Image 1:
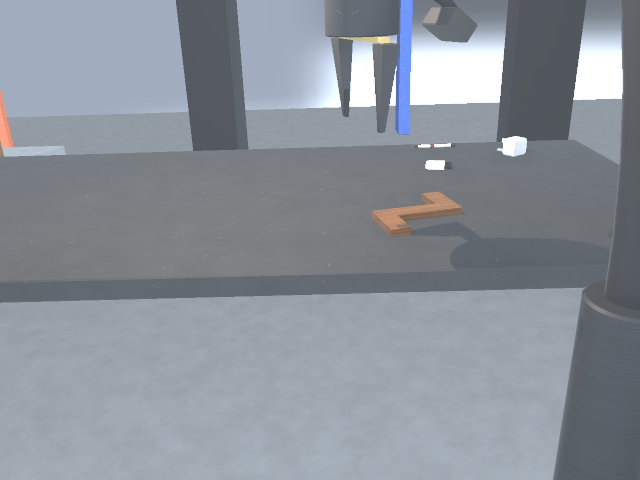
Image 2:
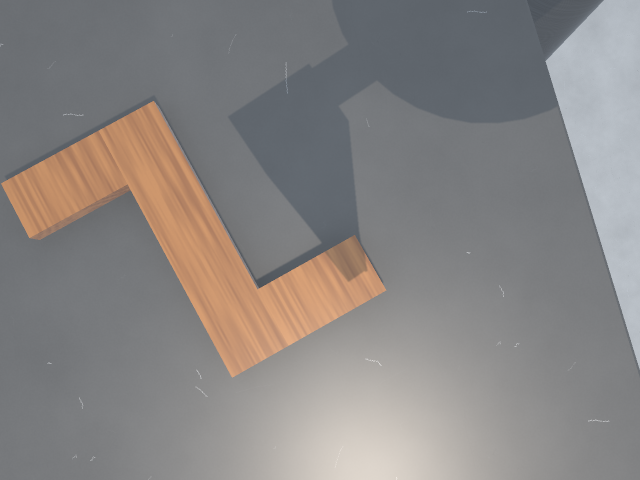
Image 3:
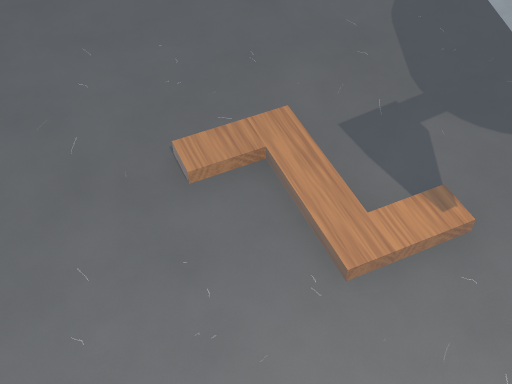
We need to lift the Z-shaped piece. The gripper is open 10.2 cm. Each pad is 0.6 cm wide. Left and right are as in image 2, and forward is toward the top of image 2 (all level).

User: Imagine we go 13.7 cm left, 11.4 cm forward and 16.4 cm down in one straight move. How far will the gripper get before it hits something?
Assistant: About 22.7 cm
